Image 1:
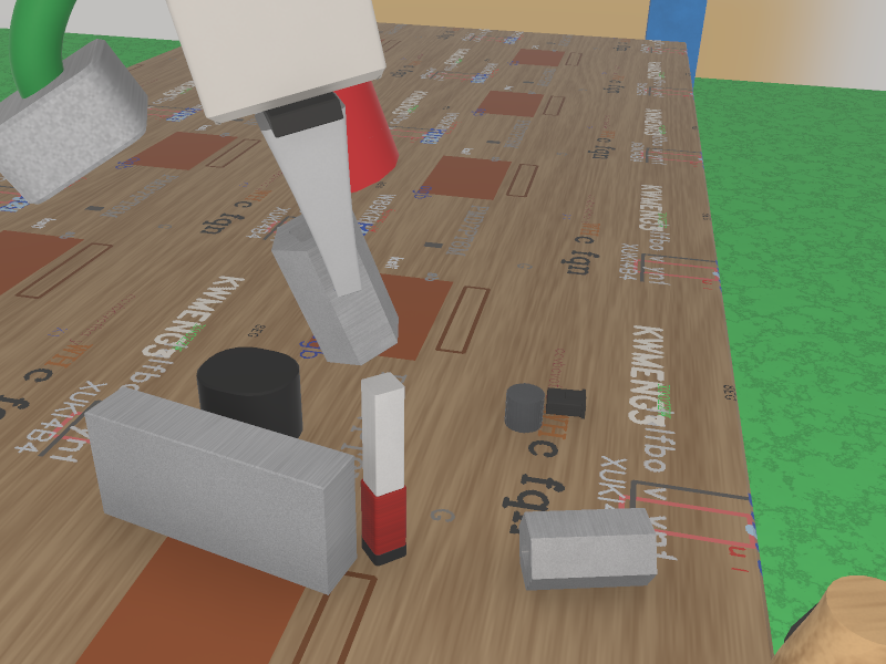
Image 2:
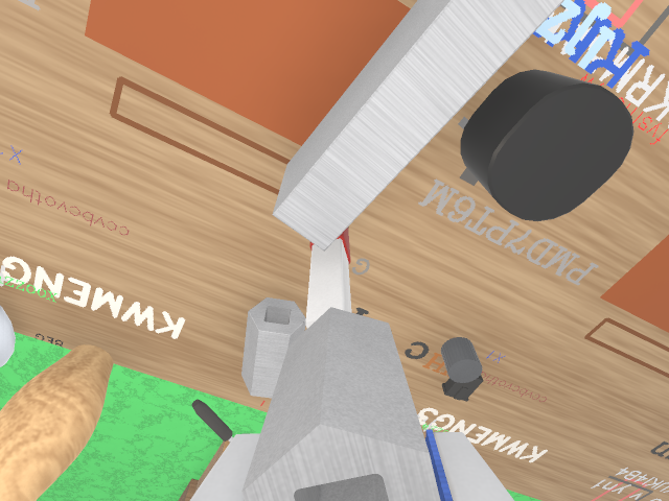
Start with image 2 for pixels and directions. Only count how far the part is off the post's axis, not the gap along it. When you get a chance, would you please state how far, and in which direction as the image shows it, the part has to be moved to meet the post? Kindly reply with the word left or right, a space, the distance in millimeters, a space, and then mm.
left 4 mm

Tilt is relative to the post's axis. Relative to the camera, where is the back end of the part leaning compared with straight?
Toward the camera

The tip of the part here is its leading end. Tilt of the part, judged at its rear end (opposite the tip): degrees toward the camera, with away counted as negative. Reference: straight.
21°

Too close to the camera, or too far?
Too close.
